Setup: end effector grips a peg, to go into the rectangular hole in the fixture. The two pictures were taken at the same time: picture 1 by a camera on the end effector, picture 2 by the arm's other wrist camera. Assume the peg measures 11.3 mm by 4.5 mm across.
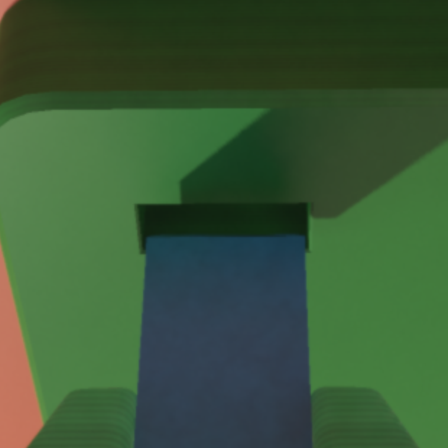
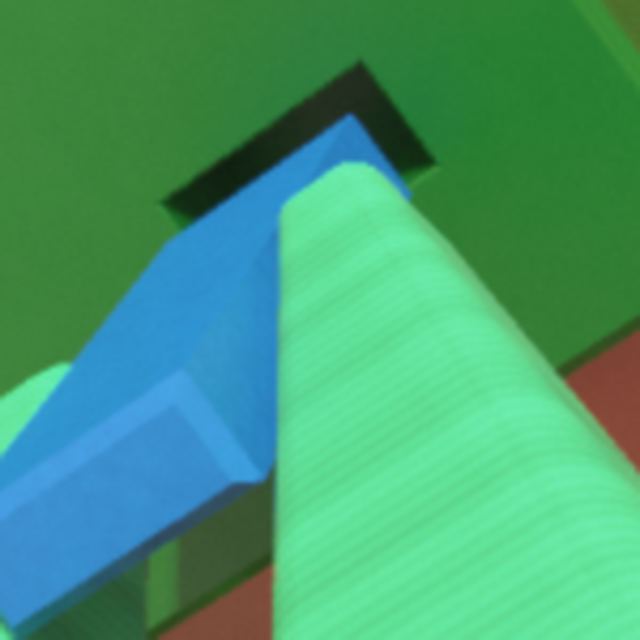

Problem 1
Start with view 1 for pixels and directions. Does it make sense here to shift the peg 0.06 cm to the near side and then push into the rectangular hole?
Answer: Not yet. That move goes the wrong way. Move the peg 0.06 cm to the far side. Then slide it straight in.

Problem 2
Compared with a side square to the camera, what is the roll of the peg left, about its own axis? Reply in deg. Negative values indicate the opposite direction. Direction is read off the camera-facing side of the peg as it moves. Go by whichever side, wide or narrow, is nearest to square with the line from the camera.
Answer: +2
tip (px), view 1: [226, 247]
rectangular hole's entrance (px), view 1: [224, 228]
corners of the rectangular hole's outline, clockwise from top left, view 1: [136, 205], [310, 204], [309, 251], [142, 252]
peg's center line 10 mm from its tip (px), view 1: [224, 372]
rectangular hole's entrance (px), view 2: [295, 186]
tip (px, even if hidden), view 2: [290, 214]
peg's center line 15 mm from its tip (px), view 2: [206, 343]
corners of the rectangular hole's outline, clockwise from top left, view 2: [159, 205], [360, 63], [436, 166], [232, 305]
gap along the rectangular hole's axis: 0.21 cm
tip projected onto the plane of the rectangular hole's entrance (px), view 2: [301, 199]
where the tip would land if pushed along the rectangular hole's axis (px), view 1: [226, 223]

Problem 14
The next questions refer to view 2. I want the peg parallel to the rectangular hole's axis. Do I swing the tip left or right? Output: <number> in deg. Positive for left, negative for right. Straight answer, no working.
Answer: 0

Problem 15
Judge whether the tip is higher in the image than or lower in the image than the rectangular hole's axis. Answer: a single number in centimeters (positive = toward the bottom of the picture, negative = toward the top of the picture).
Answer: +0.06

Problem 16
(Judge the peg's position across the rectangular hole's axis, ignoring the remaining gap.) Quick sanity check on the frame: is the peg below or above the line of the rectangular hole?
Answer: Below
